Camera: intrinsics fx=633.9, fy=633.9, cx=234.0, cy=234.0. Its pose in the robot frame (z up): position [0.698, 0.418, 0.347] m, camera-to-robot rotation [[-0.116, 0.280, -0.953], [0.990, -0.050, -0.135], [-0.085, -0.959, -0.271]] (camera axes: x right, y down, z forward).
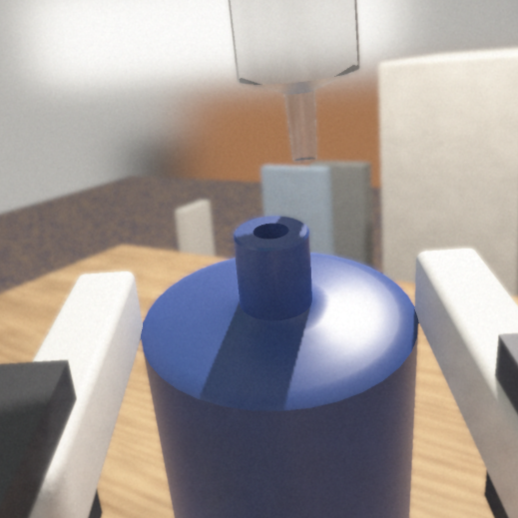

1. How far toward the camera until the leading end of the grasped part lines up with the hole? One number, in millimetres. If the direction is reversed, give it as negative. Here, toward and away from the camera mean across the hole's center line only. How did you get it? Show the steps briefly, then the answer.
Tip at (305, 160), hole at (270, 230)
Gap along the axis ≈ 6.1 mm
Pushed straight in, it lands at (306, 191)
Its miss has a component of 37.0 px away from the camera
Scale that way ≈ 2.37 px/mm
Offset = 37.0 / 2.37 = 15.6 mm
Final answer: +15.6
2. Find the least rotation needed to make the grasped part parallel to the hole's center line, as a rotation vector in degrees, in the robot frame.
[-2, 6, 0]
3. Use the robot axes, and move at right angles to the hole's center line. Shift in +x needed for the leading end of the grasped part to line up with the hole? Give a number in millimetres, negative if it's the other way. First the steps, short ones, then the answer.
Move right ≈ -6.5 mm, along [-0.05, 1.00, -0.01]
Move away from the camera ≈ -15.6 mm, along [-0.98, -0.04, 0.18]
x: -6.5 × -0.05 + -15.6 × -0.98 = 15.6 mm
Final answer: +15.6
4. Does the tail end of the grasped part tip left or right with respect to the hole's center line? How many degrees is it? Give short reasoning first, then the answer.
Tip at (305, 160)
20 mm back along its center line: (295, 46)
If it were straight, that would be at (300, 47)
The difference has a component of 4.2 px left
At about 5.97 px/mm, that's 4.2 / 5.97 = 0.7 mm
Its tail end leans asin(0.7 / 20) = 2° that way, so its tip points right
Final answer: left, 2°
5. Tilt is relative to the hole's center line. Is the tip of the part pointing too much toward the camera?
Yes
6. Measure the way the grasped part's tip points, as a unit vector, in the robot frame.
[-0.09, 0.02, -1.00]
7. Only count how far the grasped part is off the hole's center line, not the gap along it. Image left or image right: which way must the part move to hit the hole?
Image left
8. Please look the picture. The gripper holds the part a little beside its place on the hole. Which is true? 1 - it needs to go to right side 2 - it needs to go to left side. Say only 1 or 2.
2
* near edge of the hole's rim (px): (270, 239)
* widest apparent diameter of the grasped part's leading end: 24 px
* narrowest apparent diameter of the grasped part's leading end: 6 px
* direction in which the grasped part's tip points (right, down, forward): [0.12, 0.93, 0.35]
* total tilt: 6°
